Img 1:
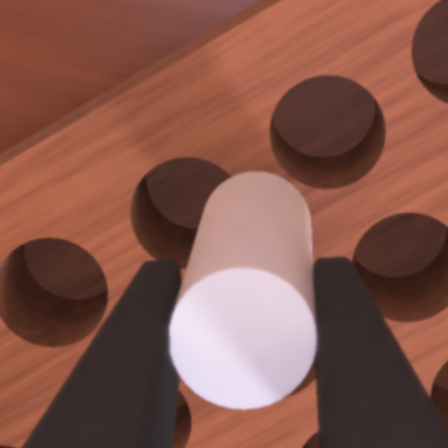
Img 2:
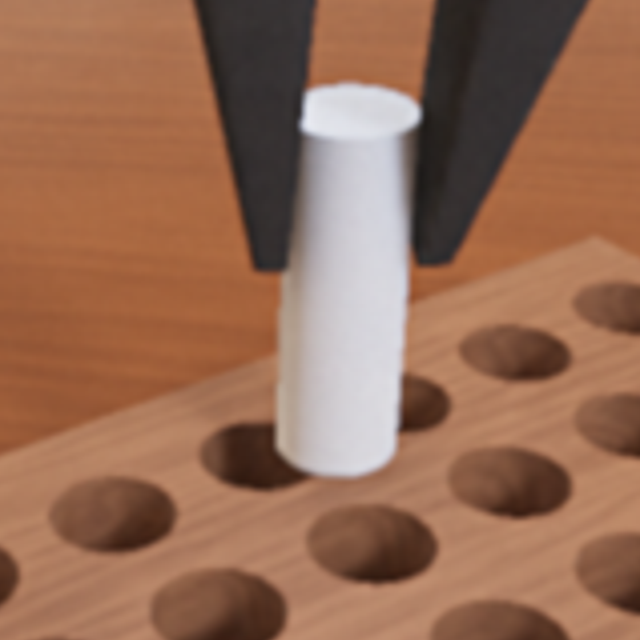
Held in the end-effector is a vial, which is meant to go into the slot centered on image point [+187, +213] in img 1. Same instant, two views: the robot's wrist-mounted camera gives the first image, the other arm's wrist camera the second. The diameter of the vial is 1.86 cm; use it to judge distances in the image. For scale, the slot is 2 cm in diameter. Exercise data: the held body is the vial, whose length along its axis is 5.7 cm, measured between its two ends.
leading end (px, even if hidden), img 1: (256, 223)
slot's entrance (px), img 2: (260, 455)
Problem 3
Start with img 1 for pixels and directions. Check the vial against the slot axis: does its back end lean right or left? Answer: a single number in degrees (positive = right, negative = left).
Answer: -1
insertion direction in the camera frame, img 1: [-0.01, -0.17, 0.99]
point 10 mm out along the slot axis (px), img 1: (183, 229)
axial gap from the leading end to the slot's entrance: 1.9 mm
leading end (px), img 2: (335, 446)
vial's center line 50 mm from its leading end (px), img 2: (350, 158)
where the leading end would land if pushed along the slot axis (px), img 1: (256, 220)
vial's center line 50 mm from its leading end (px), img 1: (245, 320)
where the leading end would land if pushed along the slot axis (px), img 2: (334, 456)
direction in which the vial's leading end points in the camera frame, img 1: [0.00, -0.16, 0.99]
